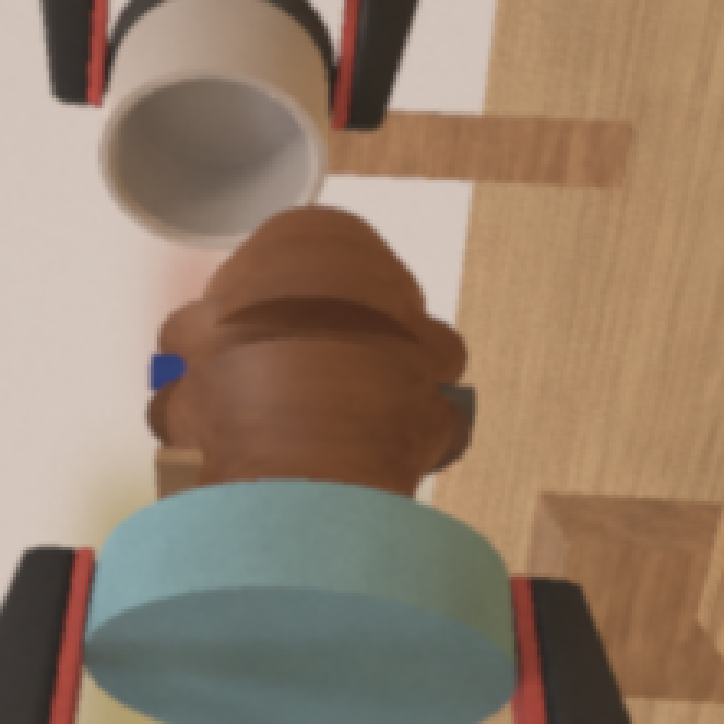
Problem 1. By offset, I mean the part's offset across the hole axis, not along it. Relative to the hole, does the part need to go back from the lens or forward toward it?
Back from the lens, 2.5 mm.

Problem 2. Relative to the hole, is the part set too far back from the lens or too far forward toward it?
Too far forward toward the lens, 2.5 mm.

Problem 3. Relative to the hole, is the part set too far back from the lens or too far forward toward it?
Too far forward toward the lens, 2.5 mm.

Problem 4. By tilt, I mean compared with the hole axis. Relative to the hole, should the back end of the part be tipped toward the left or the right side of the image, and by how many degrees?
Toward the right side, 2 degrees

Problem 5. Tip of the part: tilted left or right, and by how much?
Right by 2°

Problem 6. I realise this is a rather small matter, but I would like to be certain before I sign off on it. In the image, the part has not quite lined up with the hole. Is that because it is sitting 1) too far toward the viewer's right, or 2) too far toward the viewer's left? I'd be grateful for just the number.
1

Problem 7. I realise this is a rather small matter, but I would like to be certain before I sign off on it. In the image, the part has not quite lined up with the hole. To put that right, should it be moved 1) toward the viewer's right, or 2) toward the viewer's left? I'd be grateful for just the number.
2
